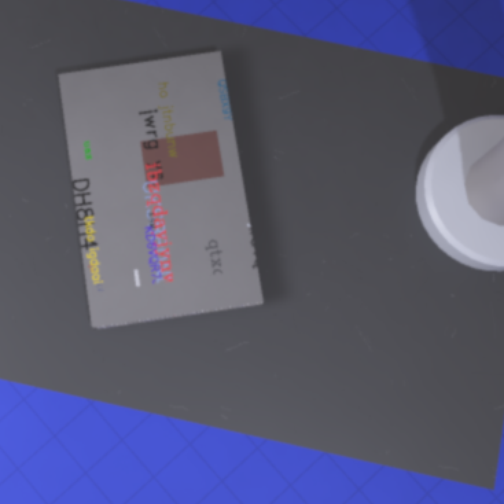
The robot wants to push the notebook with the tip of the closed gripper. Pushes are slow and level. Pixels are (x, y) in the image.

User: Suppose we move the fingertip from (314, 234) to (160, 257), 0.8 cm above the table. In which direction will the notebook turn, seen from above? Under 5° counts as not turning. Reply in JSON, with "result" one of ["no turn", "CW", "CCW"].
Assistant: {"result": "CW"}

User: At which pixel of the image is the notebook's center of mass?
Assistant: (158, 187)

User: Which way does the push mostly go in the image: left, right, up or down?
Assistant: left
